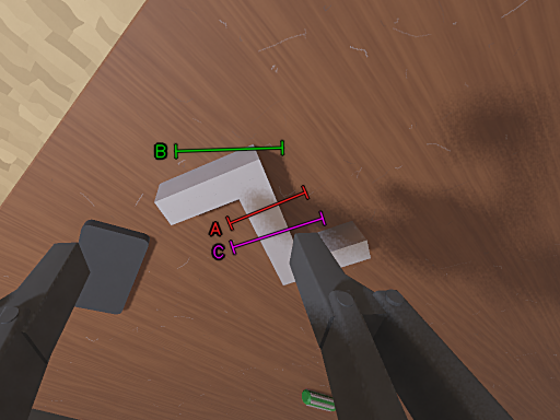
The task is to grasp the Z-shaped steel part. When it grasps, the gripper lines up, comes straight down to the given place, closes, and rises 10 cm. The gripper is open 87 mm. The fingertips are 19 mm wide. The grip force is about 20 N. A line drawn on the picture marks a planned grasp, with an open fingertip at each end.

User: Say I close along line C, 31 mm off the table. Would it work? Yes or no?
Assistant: No
